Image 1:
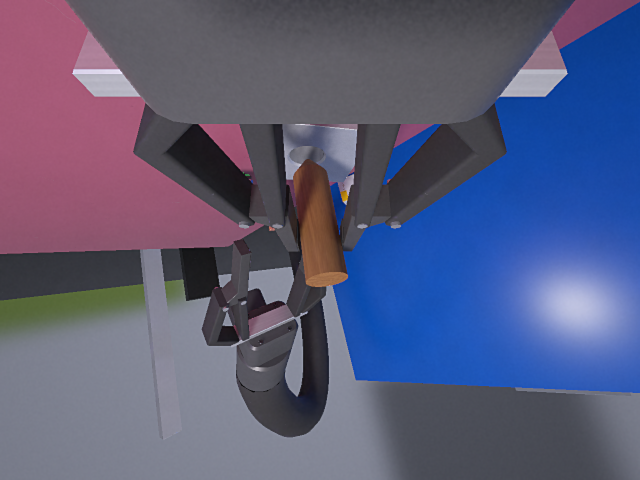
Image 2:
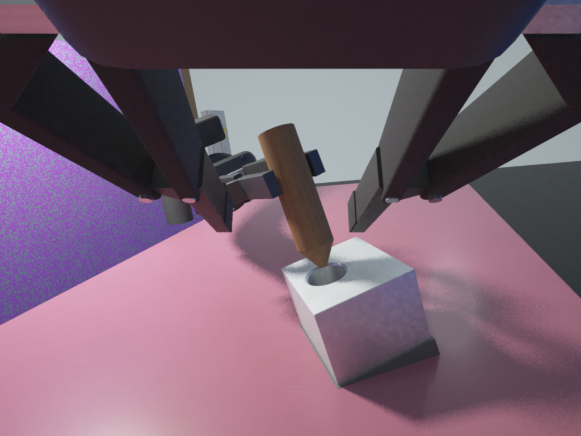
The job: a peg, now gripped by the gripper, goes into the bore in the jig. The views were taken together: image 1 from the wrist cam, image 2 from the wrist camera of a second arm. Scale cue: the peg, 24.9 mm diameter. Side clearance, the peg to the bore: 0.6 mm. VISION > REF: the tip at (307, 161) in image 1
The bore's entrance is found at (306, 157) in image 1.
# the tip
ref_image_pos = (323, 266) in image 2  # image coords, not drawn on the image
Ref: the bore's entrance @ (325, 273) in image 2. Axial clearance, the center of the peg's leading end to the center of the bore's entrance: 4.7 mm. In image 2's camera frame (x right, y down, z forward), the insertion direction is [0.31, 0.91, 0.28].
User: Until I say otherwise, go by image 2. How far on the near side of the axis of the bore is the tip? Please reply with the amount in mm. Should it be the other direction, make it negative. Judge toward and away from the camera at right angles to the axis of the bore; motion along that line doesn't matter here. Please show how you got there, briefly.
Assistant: Image 2: tip at (323, 266), bore at (325, 273)
Image 1: tip at (307, 161), bore at (306, 157)
Let g be the gap along the axis, d the offset away from image 2's camera, and s the offset to the right in image 2
s ≈ -0.2 mm
In image 2 it looks 5.0 mm out along the axis: 0.89 g + 0.45 d = 5.0
In image 1 it looks 3.1 mm out along the axis: 0.85 g - 0.47 d + 0.23 s = 3.1
Solving: g = 4.7 mm, d = 1.8 mm
Answer: -1.8
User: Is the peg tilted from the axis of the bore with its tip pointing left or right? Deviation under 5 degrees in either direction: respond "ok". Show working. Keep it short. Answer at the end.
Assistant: Tip at (323, 266)
50 mm back along its center line: (297, 194)
If it were straight, that would be at (300, 195)
The difference has a component of 2.0 px left
At about 1.59 px/mm, that's 2.0 / 1.59 = 1.3 mm
Its back end leans asin(1.3 / 50) = 1° that way, so its tip points right
Answer: ok
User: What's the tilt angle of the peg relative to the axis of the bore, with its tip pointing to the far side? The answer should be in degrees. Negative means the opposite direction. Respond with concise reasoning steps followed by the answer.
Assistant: If it were straight, the peg would be seen about 64° from end-on
It's seen about 78° from end-on
Its back end leans 78 - 64 = 14° to the far side, so its tip points to the near side
Answer: -14
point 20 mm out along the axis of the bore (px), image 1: (308, 181)
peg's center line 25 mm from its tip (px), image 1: (312, 188)
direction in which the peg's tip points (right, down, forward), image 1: [-0.14, -0.88, 0.45]
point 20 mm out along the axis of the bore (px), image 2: (317, 246)
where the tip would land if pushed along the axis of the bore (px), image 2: (325, 272)
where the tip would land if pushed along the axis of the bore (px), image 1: (307, 155)
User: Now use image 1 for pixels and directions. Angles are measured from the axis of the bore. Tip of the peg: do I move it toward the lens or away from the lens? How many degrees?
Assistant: Toward the lens, 13°
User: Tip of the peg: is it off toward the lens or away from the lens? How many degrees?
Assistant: Away from the lens, 13°
